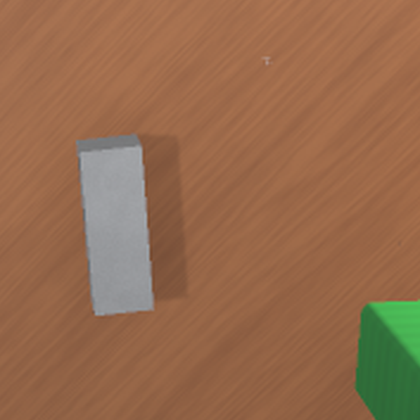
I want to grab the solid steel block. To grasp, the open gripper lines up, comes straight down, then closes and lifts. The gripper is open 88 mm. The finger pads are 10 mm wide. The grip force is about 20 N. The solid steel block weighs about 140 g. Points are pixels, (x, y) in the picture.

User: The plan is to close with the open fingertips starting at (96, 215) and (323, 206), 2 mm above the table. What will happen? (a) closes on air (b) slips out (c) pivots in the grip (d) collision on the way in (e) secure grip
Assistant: d
